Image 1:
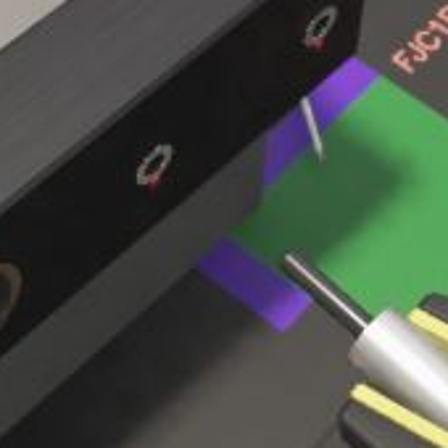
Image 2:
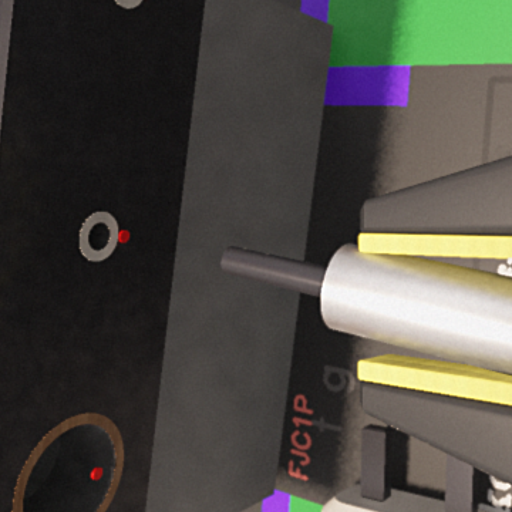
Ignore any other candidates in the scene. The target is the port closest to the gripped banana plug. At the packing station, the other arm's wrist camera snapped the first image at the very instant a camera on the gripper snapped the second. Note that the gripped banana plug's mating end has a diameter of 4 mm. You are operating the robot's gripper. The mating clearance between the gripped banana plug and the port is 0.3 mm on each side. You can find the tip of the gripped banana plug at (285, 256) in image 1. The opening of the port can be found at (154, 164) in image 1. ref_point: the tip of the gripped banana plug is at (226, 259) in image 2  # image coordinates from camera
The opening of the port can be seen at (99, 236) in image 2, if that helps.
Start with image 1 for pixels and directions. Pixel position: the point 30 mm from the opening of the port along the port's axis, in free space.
(293, 279)
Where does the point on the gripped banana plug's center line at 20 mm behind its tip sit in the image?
(381, 343)
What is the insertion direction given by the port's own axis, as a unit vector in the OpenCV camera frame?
[-0.73, -0.57, 0.38]
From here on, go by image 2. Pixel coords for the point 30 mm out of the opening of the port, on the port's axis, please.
(250, 270)
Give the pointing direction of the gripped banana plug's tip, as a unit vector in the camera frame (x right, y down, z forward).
[-0.86, -0.16, 0.48]
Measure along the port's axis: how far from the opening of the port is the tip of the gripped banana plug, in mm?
27 mm
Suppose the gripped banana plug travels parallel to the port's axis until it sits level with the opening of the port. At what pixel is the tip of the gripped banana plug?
(90, 229)
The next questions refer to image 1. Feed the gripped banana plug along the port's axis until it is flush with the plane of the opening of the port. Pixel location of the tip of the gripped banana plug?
(159, 153)
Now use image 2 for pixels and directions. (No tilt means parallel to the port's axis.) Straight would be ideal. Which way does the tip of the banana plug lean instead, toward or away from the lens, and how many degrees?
Toward the lens, 3°
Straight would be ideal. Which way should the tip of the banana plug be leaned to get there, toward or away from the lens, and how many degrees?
Away from the lens, 3°
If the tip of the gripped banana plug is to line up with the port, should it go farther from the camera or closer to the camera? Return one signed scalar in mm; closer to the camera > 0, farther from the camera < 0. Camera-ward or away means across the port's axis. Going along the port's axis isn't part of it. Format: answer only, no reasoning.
-2
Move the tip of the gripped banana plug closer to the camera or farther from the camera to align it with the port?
Farther
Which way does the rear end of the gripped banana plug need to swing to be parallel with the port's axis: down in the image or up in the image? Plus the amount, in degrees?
1° up
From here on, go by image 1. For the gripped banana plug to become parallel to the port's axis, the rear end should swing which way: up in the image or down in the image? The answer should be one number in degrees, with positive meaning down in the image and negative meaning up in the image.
-2
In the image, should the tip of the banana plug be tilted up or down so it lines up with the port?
down
